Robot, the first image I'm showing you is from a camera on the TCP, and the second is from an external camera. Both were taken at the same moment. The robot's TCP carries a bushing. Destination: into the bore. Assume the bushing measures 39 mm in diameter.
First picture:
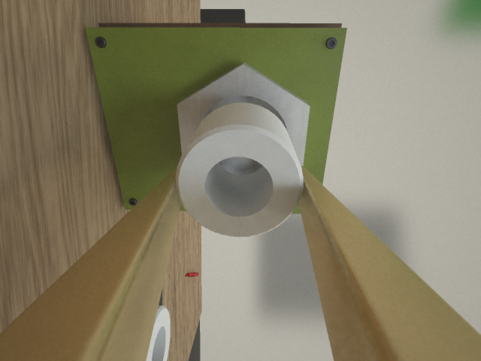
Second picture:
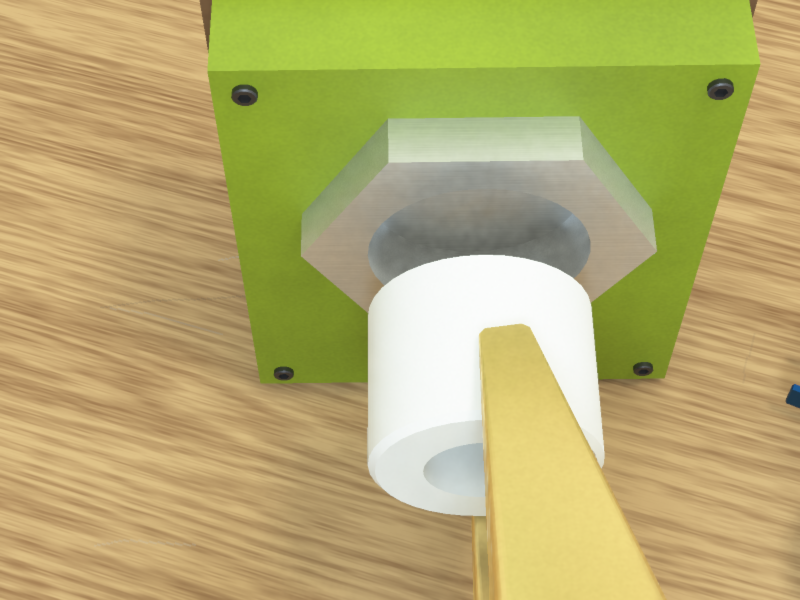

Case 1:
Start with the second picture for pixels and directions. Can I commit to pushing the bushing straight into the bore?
Yes. It's lined up and straight, so guide it straight in.
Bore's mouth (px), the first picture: (242, 141)
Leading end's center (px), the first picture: (241, 152)
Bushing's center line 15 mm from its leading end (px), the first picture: (240, 167)
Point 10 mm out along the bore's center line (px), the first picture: (241, 150)
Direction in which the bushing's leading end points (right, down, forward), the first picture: [0.03, -0.45, 0.89]
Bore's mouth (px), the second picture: (478, 253)
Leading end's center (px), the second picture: (479, 316)
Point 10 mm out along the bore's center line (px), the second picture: (481, 301)
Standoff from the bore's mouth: 13.1 mm
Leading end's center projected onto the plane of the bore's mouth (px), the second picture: (476, 253)
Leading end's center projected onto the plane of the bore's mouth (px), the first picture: (242, 140)
